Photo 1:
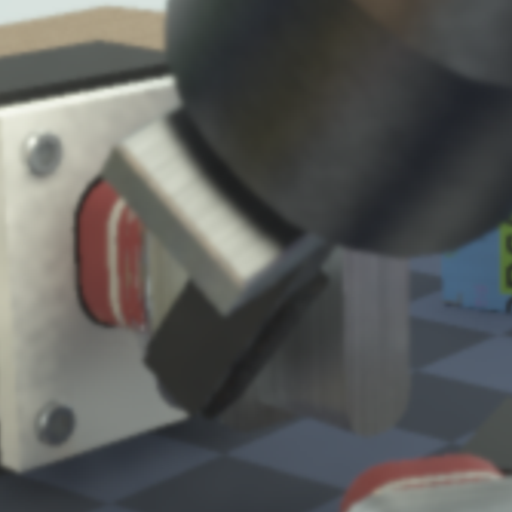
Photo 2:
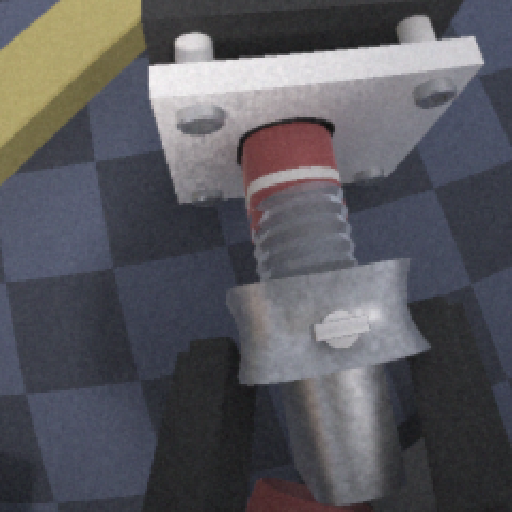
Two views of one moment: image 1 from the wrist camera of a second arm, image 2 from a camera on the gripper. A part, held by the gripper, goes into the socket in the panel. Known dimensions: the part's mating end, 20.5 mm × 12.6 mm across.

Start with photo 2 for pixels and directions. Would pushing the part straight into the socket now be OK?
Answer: Yes. It's lined up and straight, so slide it straight in.
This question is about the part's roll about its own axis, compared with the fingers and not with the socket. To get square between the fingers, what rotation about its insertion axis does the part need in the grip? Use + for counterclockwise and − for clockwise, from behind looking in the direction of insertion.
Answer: 19°
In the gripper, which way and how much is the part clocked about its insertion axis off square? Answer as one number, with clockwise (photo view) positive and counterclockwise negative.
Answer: 19°
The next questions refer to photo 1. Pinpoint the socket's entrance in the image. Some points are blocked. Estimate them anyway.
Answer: (115, 248)
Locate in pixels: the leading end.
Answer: (116, 248)
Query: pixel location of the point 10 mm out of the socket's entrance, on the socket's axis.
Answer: (163, 261)
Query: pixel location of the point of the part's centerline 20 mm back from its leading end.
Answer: (214, 276)
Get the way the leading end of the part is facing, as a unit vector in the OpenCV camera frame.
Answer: [-0.67, -0.14, 0.73]
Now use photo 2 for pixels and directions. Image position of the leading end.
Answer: (283, 148)
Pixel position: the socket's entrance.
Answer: (284, 146)
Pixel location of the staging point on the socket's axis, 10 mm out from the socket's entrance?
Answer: (295, 210)
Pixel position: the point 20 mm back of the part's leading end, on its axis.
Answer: (306, 279)
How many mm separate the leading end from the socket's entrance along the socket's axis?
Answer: 0 mm
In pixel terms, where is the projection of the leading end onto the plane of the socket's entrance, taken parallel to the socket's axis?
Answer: (283, 147)
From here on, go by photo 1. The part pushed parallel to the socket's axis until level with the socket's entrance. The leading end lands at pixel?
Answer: (115, 248)
